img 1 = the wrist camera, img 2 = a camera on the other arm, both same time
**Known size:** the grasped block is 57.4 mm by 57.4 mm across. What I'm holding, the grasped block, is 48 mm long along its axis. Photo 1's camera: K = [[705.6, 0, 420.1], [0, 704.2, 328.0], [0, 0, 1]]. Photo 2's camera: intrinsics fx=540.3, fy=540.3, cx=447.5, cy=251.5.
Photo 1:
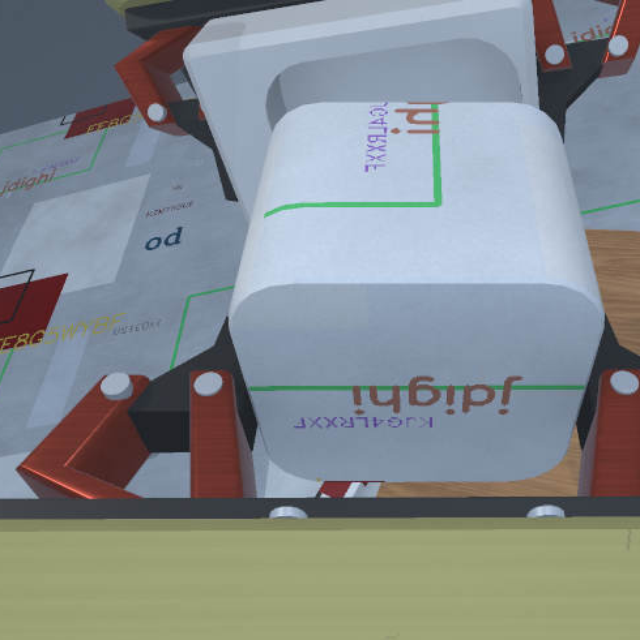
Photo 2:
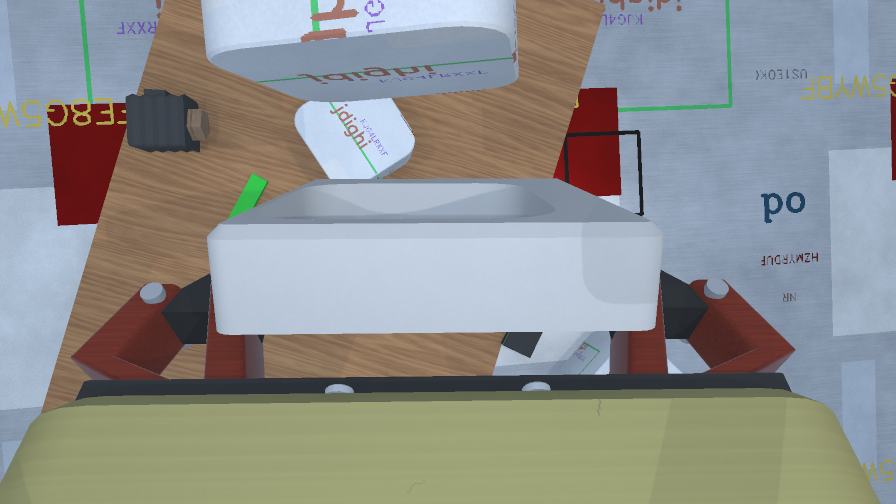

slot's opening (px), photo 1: (404, 171)
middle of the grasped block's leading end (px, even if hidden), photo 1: (416, 220)
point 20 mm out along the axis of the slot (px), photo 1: (397, 214)
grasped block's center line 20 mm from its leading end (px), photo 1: (416, 286)
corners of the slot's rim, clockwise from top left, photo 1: (251, 70), (516, 29), (534, 256), (320, 277)
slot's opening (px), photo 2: (411, 197)
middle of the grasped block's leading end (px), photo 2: (383, 73)
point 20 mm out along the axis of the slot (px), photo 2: (409, 108)
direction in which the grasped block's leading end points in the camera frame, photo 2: [0.05, 0.99, 0.10]
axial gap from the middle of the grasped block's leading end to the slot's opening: 27 mm
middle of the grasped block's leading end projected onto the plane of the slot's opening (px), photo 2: (387, 198)
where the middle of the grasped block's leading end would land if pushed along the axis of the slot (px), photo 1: (424, 159)
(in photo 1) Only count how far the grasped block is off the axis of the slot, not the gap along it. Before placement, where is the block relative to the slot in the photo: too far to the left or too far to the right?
It's too far to the right.
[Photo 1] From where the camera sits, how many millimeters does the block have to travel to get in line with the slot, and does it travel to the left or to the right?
4 mm, to the left
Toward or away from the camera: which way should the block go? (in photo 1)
Away from the camera
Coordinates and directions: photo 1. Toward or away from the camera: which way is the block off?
Toward the camera
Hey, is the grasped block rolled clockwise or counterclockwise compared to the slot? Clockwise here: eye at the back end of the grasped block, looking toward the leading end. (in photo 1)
clockwise
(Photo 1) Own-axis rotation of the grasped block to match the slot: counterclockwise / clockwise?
counterclockwise
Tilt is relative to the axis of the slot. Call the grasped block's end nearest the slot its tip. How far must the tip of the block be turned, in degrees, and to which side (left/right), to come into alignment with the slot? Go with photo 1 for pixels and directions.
5 degrees, right
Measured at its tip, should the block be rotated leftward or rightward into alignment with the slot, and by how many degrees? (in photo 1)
Rightward, 5°
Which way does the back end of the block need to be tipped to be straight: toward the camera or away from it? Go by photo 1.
The back end needs to be tipped toward the camera.
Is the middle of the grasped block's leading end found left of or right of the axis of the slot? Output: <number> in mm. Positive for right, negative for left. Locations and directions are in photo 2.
-5
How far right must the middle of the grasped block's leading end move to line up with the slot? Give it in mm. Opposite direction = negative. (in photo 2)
5
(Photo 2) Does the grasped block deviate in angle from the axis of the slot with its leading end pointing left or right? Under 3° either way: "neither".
neither
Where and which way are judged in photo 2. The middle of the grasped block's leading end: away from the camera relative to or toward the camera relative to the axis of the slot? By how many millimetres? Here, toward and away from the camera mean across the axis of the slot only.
toward, 2 mm
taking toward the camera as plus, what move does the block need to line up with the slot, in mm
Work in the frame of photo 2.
-2 mm
